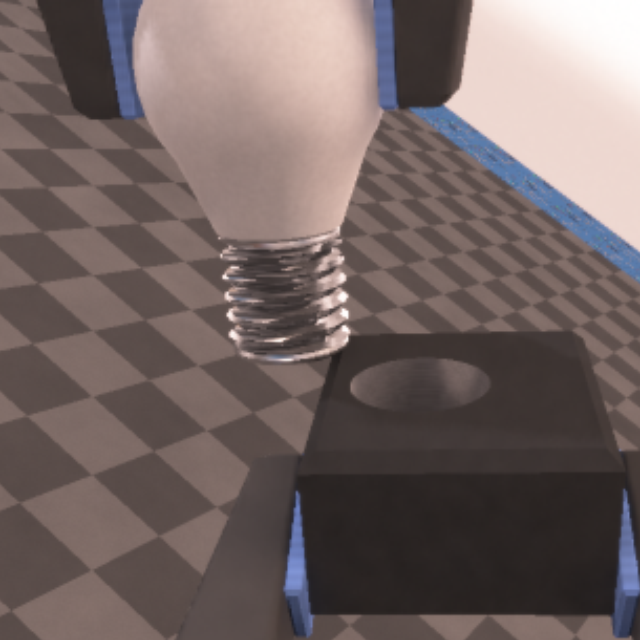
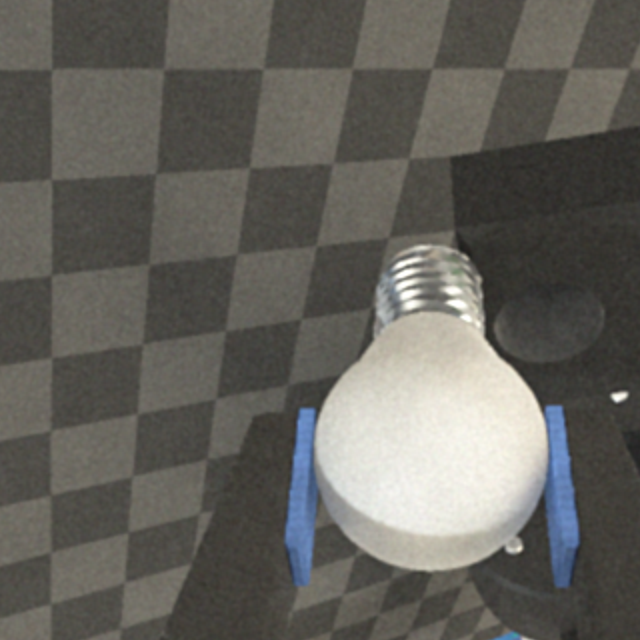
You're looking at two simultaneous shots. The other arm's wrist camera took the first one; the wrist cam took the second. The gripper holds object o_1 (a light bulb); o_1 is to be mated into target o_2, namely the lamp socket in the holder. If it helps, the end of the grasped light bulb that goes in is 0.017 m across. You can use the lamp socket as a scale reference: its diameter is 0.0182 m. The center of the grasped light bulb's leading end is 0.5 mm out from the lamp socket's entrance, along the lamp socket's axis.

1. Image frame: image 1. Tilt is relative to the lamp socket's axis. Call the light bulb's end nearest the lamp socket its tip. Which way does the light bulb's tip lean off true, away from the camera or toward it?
Toward

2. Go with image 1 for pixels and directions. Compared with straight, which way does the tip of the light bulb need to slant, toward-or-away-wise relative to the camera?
Away from the camera

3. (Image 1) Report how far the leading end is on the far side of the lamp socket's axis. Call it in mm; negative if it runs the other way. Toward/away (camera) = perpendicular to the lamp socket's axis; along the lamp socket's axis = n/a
+15.0

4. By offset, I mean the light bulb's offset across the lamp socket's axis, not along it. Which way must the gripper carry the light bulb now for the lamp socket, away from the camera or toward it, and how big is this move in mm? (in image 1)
Toward the camera, 15.0 mm.
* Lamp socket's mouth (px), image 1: [420, 383]
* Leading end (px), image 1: [291, 347]
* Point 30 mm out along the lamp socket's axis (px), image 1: [413, 141]
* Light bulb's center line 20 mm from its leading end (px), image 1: [277, 203]
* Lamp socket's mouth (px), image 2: [549, 324]
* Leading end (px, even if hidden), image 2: [428, 283]
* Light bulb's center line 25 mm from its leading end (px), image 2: [429, 393]
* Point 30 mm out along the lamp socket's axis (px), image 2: [570, 462]
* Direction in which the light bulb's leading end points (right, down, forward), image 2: [0.04, -0.76, 0.65]
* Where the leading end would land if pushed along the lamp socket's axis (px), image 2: [428, 281]
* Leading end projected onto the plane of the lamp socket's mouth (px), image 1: [291, 350]
